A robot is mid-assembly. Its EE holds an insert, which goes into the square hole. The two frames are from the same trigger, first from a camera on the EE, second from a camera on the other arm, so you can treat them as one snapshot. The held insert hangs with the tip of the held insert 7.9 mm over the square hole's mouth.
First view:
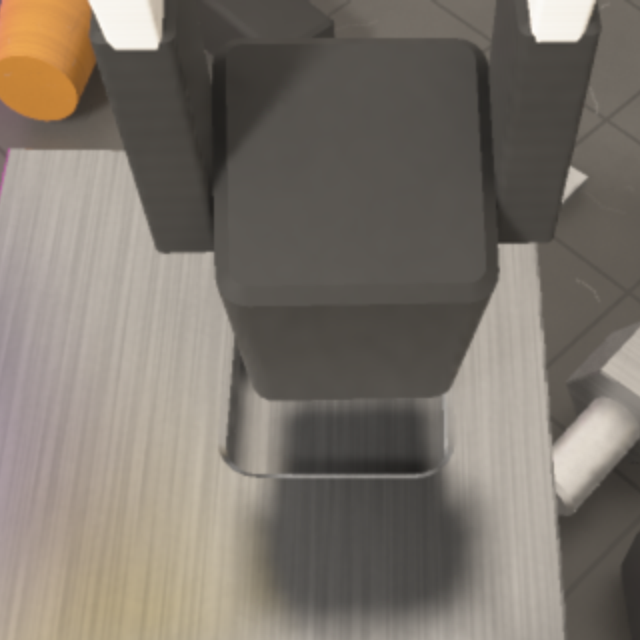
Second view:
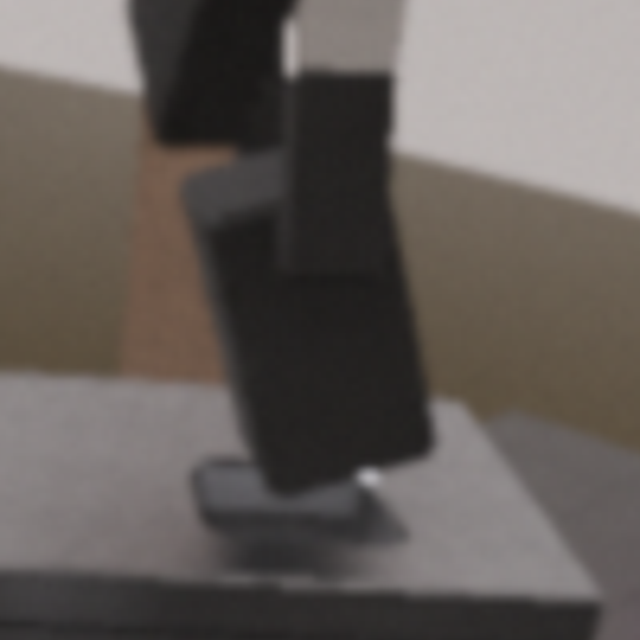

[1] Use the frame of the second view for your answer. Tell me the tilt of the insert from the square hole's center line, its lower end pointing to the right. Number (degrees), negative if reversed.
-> 18
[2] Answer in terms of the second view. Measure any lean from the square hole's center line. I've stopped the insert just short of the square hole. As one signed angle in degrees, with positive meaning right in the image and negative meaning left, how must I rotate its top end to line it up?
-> 18°
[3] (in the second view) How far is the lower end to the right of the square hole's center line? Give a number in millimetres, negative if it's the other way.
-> 4.4
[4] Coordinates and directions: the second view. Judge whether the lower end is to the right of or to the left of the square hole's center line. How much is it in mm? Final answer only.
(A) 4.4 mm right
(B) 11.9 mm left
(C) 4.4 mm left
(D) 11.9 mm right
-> A
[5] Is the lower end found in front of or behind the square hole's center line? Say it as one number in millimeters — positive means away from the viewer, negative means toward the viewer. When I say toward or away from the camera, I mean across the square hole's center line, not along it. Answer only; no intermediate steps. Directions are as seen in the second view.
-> -0.5
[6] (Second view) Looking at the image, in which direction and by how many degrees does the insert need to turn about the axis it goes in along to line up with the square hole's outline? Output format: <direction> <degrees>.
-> clockwise 3
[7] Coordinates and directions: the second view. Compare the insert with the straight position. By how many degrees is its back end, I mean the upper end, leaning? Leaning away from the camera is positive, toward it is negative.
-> -7°
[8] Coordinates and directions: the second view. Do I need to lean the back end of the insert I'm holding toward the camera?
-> No.
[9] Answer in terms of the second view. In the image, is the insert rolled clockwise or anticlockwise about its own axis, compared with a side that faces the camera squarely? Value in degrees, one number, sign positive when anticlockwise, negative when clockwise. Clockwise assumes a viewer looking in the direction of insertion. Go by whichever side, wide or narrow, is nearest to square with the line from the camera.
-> 9
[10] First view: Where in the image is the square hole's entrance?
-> (338, 375)
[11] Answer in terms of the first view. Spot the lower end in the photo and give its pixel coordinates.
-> (351, 304)
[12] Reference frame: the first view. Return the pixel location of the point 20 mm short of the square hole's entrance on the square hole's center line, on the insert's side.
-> (330, 263)
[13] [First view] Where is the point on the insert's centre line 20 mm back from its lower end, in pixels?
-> (353, 236)
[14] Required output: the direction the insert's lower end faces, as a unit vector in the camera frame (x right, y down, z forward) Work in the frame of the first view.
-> [-0.07, 0.14, 0.99]
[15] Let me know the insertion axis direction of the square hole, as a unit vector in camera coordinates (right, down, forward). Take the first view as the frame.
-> [-0.03, 0.46, 0.89]
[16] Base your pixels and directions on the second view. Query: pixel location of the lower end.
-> (337, 447)
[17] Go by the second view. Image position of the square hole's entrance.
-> (294, 500)
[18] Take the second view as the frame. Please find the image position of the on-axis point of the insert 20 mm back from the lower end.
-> (305, 296)
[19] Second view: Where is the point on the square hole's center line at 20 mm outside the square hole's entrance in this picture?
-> (314, 346)
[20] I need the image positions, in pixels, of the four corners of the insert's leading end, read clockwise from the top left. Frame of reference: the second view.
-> (247, 437), (389, 398), (433, 458), (278, 501)
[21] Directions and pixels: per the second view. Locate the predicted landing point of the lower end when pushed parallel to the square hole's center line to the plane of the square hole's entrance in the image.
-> (328, 506)
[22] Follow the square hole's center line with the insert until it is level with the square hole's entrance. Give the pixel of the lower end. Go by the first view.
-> (352, 345)
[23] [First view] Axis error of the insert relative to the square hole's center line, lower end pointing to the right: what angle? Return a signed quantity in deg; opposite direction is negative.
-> -1
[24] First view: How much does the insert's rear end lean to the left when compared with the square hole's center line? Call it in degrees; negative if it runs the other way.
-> -1
